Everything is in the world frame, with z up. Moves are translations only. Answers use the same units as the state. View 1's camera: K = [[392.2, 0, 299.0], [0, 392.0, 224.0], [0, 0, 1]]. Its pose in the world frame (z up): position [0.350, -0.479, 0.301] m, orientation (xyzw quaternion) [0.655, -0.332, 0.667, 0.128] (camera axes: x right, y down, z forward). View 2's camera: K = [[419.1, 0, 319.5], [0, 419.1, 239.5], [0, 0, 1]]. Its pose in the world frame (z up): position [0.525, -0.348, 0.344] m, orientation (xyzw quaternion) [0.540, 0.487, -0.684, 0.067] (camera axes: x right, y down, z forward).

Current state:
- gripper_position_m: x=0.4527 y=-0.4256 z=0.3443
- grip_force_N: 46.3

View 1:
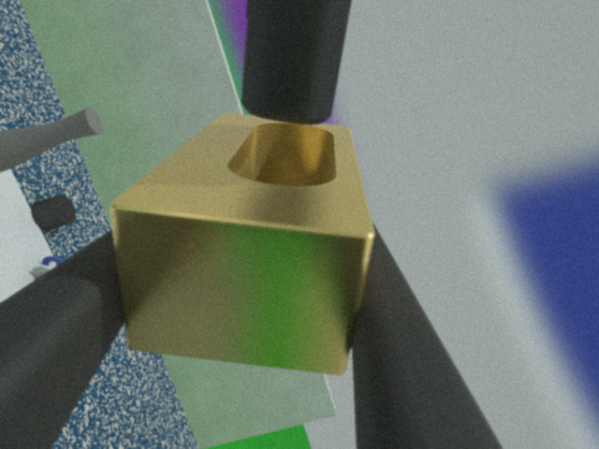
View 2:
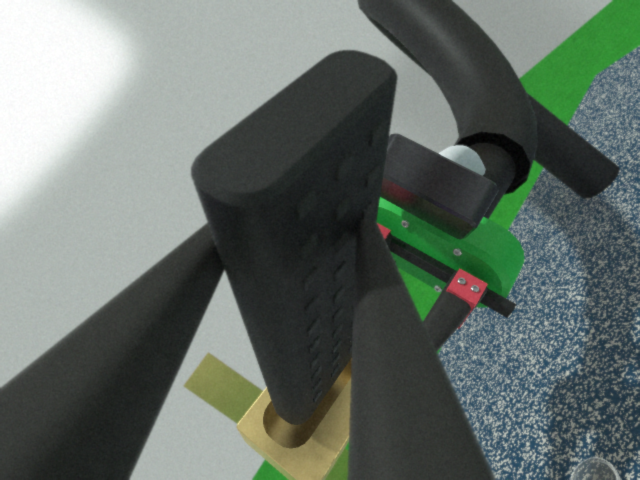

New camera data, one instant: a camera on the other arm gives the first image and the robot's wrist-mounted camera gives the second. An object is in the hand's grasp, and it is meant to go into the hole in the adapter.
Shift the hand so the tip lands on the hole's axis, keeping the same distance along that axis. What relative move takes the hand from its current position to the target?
x=0.0040 y=-0.0009 z=0.0004
